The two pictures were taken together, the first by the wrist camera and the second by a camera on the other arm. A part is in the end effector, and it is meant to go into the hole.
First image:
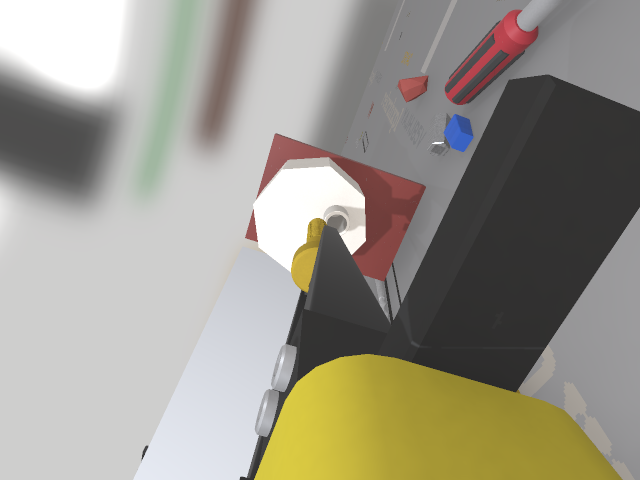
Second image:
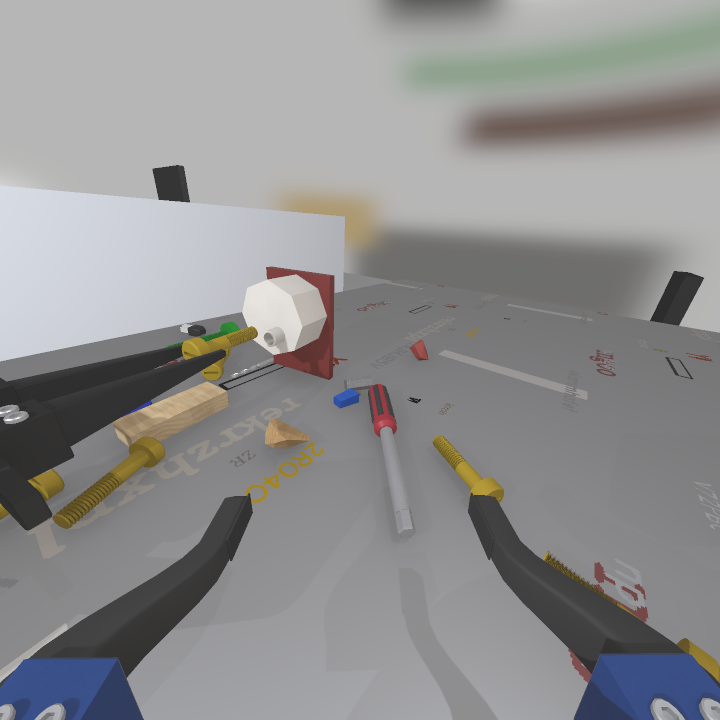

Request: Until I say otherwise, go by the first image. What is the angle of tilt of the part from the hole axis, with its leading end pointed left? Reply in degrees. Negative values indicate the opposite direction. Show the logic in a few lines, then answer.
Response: Leading end at x=317, y=227
30 mm back along its center line: x=317, y=249
If it were straight, that would be at x=317, y=249
The difference has a component of 0.0 px right
At about 2.36 px/mm, that's 0.0 / 2.36 = 0.0 mm
Its back end leans asin(0.0 / 30) = 0° that way
Final answer: 0
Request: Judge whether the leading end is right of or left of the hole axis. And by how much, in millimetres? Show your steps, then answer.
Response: Leading end at x=317, y=227, hole at x=336, y=224
Gap along the axis ≈ 15.3 mm
Pushed straight in, it lands at x=317, y=218
Its miss has a component of 18.6 px left
Scale that way ≈ 1.85 px/mm
Offset = 18.6 / 1.85 = 10.1 mm
Final answer: left, 10.1 mm
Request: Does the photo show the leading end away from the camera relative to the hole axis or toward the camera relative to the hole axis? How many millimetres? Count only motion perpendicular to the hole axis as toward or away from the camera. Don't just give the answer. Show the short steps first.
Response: The first image: leading end at x=317, y=227, hole at x=336, y=224
The second image: leading end at x=253, y=332, hole at x=268, y=339
Let g be the gap along the axis, d the offset away from the first image's camera, and s the offset to the right in the first image
s ≈ -10.1 mm
In the first image it looks 0.1 mm out along the axis: 0.31 g + 0.95 d + 0.08 s = 0.1
In the second image it looks 8.1 mm out along the axis: 0.75 g + 0.66 d + 0.07 s = 8.1
Solving: g = 15.3 mm, d = -4.0 mm
Final answer: toward, 4.0 mm
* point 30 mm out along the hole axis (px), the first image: x=339, y=243
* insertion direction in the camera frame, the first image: [0.00, -0.35, 0.94]
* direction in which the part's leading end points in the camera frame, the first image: [0.00, -0.35, 0.94]
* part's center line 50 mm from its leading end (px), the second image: x=194, y=353
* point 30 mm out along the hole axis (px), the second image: x=240, y=350
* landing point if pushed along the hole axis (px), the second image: x=267, y=326
